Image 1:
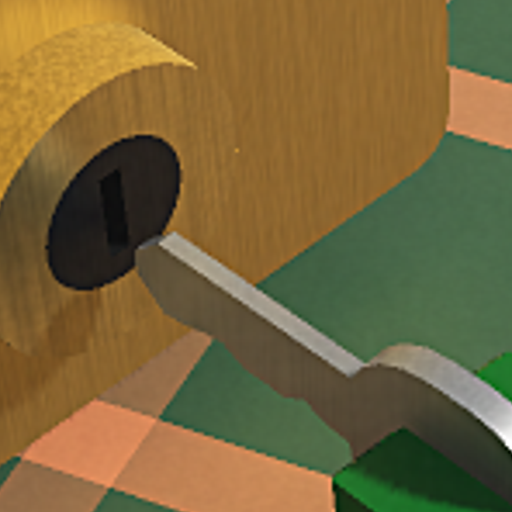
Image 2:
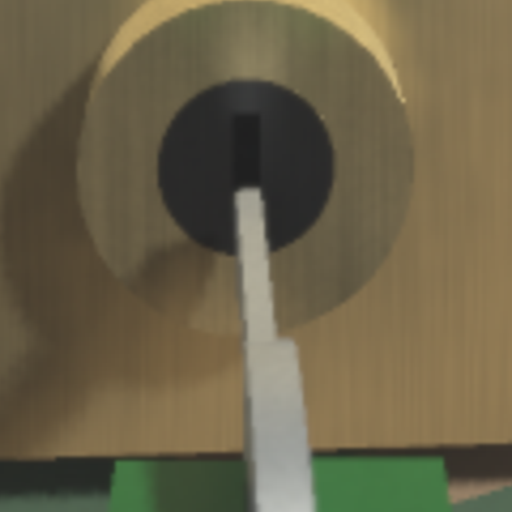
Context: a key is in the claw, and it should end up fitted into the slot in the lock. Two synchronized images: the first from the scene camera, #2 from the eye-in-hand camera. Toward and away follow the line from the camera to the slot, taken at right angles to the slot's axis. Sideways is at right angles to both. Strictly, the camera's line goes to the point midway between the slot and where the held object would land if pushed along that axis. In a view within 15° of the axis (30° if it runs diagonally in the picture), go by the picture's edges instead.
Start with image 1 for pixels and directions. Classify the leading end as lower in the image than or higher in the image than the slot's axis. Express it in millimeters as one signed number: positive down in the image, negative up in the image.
1
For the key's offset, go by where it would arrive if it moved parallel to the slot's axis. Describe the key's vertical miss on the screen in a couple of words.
Too far down
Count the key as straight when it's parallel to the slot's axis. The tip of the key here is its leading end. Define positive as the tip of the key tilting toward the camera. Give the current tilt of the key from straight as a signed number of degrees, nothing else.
3
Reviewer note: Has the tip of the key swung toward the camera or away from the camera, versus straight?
The tip has swung 3° toward the camera.
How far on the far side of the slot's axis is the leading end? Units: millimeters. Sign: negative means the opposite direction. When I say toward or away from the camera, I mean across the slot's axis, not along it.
2
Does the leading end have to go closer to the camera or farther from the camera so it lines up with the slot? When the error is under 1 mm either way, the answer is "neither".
closer
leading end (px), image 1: (143, 255)
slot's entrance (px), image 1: (114, 213)
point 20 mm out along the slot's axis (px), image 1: (285, 334)
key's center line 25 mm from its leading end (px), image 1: (368, 413)
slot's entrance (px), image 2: (246, 167)
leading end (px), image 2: (247, 221)
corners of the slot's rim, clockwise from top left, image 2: (232, 113), (259, 112), (260, 221), (233, 222)
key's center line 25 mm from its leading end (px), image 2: (266, 455)
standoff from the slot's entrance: 3 mm
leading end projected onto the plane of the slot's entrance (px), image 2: (246, 201)
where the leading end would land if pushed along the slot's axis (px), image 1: (117, 237)
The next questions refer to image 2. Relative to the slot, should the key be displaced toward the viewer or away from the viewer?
Toward the viewer
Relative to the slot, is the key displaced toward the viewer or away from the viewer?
Away from the viewer
